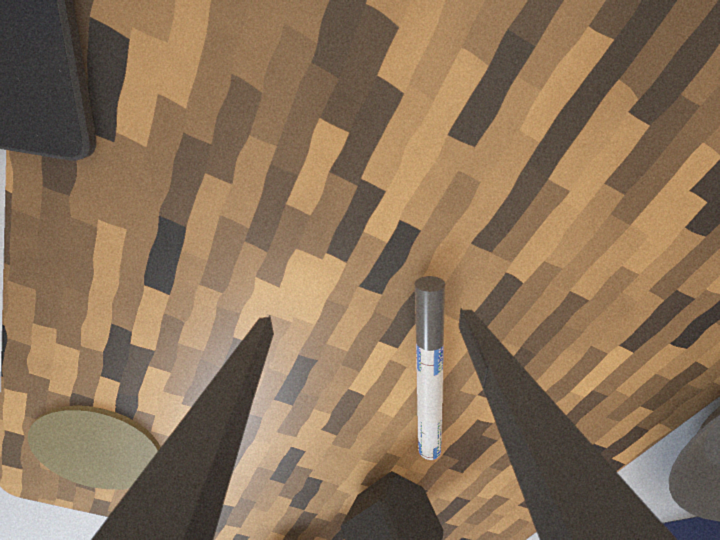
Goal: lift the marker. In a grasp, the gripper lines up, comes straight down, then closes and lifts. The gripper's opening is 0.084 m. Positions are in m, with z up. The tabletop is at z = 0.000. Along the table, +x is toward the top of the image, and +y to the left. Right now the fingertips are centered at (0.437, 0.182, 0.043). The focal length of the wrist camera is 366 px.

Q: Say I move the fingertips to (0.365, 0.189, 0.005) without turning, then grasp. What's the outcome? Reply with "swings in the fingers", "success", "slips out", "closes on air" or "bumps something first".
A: bumps something first

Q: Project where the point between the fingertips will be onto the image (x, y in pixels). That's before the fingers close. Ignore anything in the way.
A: (352, 376)

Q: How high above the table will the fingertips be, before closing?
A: 0.005 m

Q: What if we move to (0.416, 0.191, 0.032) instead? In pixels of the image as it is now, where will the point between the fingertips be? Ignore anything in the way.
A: (346, 341)

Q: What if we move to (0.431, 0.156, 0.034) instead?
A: (419, 320)
